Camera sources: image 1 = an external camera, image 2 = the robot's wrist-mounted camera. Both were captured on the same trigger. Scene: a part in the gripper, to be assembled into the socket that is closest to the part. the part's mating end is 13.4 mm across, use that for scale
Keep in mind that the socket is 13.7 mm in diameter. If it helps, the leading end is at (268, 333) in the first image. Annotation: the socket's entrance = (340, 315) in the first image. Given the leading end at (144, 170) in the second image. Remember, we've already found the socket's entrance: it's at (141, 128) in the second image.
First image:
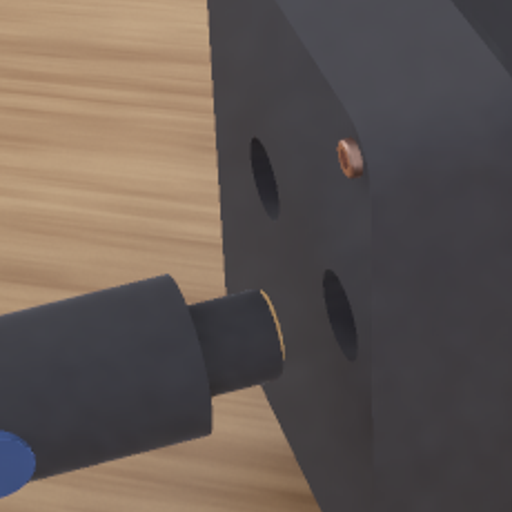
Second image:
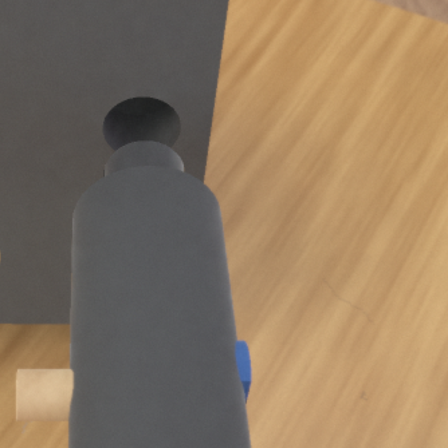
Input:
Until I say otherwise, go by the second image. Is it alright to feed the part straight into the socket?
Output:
Yes. It's lined up and straight, so slide it straight in.

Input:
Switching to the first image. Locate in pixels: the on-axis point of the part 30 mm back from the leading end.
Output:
(68, 384)

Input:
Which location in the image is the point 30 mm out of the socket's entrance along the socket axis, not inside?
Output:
(142, 365)

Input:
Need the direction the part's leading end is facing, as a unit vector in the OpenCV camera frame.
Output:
[0.97, -0.22, 0.14]

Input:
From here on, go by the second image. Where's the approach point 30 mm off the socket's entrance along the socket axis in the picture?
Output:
(148, 252)

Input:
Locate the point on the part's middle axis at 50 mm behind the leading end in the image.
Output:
(157, 420)

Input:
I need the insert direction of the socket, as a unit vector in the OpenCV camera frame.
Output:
[-0.02, -0.74, 0.67]

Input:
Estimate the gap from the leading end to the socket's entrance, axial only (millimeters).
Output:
11.0 mm

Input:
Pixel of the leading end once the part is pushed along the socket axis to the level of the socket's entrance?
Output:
(141, 128)

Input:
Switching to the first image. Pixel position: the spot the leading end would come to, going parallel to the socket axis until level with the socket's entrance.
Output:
(340, 315)
